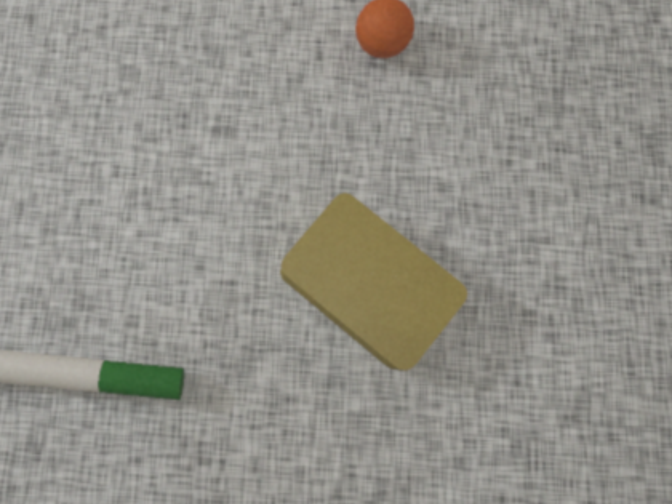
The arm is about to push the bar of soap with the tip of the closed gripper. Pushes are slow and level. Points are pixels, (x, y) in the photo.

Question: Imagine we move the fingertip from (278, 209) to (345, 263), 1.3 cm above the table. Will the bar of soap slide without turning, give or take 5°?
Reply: Yes.

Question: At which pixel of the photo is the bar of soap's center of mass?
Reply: (370, 282)

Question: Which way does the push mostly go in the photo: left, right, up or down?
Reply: right
